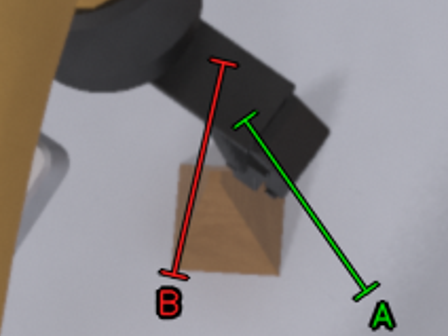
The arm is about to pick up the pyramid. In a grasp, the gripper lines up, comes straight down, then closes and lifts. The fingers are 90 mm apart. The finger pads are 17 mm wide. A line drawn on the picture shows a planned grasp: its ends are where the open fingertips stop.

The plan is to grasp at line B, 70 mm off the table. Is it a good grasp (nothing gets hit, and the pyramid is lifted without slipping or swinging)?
Yes.
